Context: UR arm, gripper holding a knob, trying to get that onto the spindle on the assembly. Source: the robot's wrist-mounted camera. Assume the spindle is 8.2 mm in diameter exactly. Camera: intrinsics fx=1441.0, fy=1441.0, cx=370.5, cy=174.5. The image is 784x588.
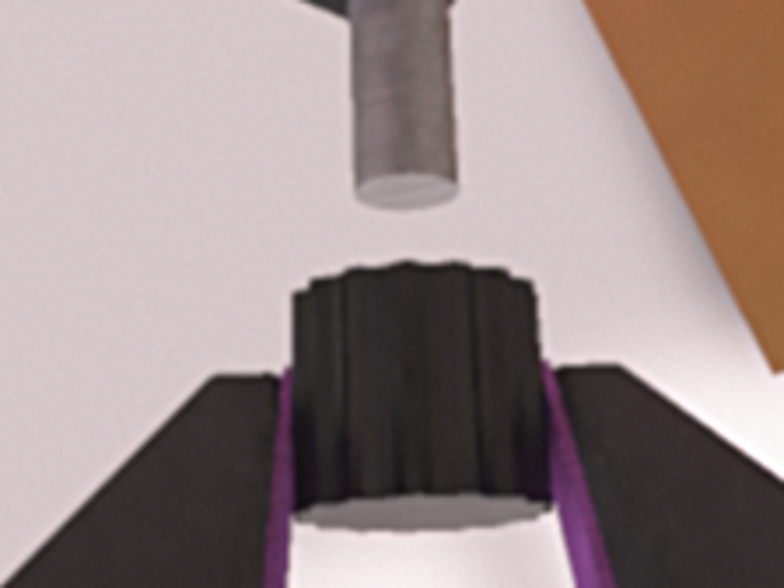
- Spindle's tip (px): (406, 193)
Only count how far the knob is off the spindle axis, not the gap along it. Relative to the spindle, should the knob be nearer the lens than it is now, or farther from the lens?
Farther
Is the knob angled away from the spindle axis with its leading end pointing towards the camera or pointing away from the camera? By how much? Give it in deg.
0 degrees
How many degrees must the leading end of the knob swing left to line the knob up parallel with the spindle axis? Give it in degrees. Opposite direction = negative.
0
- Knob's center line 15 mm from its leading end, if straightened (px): (422, 508)
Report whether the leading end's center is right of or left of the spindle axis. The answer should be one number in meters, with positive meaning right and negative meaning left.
0.0003
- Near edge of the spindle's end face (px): (405, 174)
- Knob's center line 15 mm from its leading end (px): (422, 507)
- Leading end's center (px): (413, 297)
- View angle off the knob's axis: 74 degrees
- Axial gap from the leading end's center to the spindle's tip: 0.0092 m
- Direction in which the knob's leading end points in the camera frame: [-0.03, -0.93, 0.36]
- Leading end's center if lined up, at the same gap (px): (410, 309)
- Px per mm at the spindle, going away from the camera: 4.5
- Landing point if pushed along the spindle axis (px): (409, 178)
